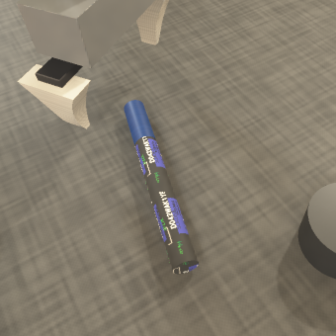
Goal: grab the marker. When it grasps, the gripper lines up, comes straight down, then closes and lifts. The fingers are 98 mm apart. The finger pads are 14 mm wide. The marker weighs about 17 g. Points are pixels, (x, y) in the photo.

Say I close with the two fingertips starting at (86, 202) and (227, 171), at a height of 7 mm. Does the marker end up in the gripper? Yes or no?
Yes
